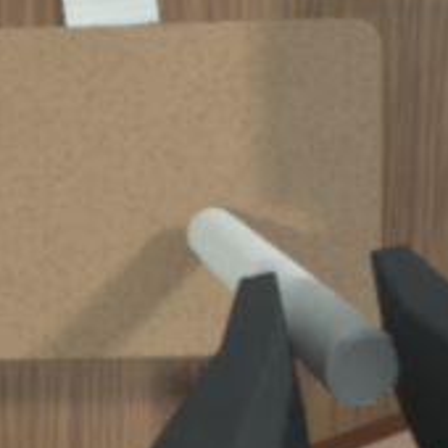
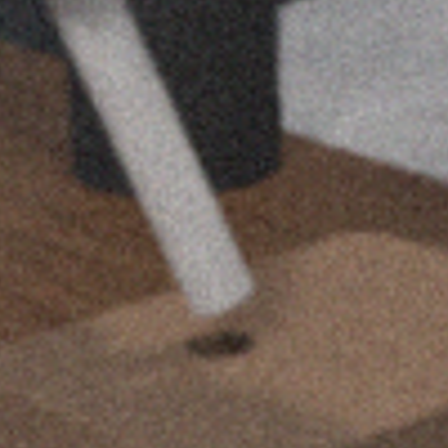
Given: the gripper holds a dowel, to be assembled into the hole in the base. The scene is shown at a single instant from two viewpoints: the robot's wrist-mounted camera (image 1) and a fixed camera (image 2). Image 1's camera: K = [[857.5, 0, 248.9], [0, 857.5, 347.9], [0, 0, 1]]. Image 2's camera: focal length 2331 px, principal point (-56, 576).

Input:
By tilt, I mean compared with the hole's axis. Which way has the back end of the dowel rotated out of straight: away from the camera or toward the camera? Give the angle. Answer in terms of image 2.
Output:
Toward the camera, 4°
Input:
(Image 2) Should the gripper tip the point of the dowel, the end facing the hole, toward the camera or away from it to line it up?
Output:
Toward the camera
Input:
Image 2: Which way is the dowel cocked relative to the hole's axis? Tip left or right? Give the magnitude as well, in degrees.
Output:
21° right
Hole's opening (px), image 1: (214, 235)
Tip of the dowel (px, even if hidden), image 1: (212, 233)
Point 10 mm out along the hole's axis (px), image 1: (212, 238)
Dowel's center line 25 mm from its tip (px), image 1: (246, 264)
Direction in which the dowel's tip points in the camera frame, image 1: [-0.30, -0.35, 0.89]
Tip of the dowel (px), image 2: (223, 301)
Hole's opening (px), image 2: (220, 345)
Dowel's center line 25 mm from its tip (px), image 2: (164, 172)
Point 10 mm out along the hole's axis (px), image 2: (219, 289)
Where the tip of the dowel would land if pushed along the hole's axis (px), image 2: (225, 346)
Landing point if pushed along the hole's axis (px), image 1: (214, 231)
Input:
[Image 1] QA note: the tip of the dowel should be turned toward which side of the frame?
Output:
Right
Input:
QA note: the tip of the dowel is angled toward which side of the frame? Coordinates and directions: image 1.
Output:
Left
